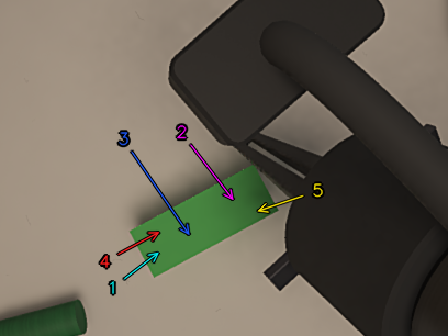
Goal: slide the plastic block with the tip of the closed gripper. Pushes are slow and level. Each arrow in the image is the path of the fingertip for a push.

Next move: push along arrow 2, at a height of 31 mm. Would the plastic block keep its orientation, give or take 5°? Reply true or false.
false
